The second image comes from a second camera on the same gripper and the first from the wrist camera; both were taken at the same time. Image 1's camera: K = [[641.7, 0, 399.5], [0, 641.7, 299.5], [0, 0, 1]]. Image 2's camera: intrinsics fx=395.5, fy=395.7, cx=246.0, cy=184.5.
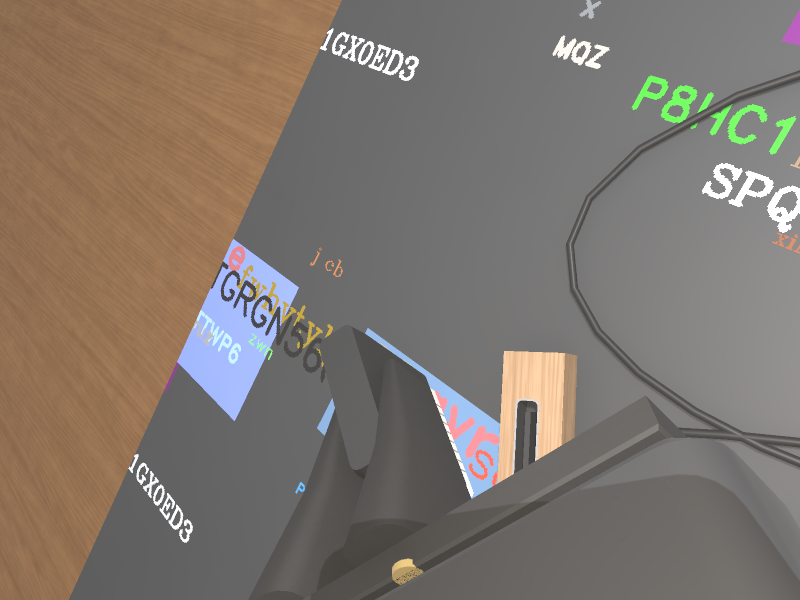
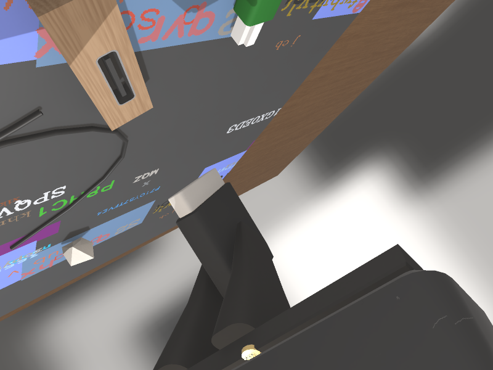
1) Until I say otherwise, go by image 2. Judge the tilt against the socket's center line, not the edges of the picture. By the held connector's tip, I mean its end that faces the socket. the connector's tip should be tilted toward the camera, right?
no
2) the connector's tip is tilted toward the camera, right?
yes
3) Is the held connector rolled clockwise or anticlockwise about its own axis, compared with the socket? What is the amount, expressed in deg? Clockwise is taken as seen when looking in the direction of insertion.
35 deg anticlockwise
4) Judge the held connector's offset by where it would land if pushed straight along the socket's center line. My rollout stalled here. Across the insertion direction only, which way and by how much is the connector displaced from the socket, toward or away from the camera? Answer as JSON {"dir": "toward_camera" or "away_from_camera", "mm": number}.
{"dir": "away_from_camera", "mm": 5}
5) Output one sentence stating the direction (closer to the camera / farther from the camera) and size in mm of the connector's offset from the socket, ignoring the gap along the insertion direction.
The connector is 5 mm farther from the camera.
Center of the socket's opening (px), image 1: [525, 453]
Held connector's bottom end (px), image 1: [443, 444]
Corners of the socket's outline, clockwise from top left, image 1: [517, 399], [537, 401], [533, 508], [512, 504]
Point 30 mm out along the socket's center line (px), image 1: [483, 458]
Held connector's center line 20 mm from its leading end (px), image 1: [406, 423]
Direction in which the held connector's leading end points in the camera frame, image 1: [0.51, 0.43, 0.75]
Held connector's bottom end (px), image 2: [193, 181]
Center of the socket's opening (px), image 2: [117, 80]
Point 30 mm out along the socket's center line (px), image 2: [159, 141]
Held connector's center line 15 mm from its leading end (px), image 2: [214, 215]
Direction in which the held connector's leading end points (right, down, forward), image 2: [-0.51, -0.85, -0.11]
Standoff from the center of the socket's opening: 49 mm
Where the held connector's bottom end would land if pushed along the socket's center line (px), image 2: [126, 83]
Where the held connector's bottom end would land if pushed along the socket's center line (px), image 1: [518, 438]
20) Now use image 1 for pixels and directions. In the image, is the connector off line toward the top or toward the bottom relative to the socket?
Toward the top
